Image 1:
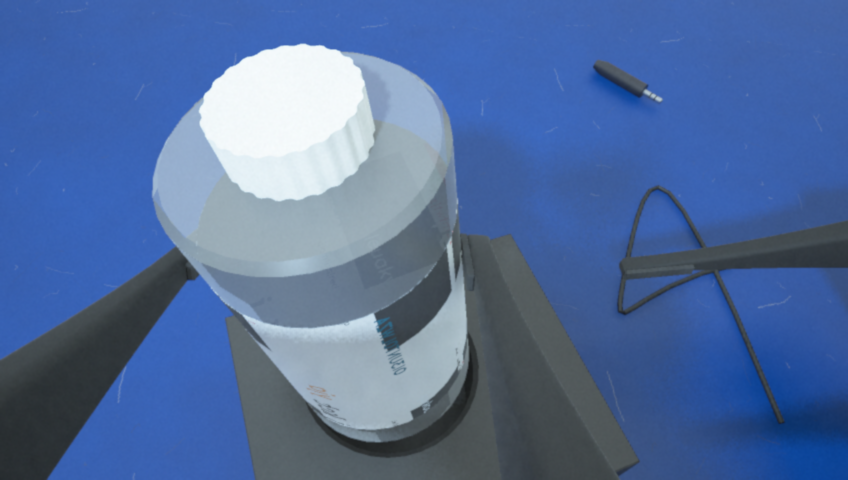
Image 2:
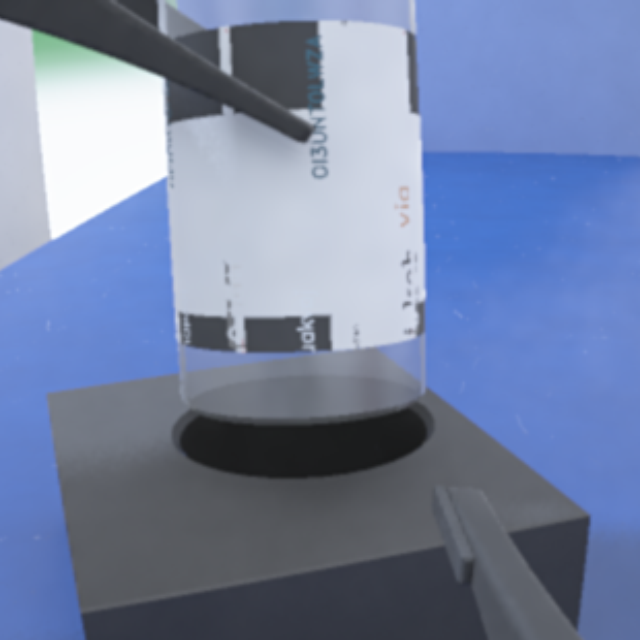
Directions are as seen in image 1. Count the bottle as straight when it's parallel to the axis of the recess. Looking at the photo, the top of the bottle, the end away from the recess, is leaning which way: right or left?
left

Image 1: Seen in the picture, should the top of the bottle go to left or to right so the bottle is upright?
right

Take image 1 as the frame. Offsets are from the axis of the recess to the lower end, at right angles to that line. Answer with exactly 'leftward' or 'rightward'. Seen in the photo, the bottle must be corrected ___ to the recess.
rightward

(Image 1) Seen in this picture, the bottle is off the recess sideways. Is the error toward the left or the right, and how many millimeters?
Toward the left, 2 mm
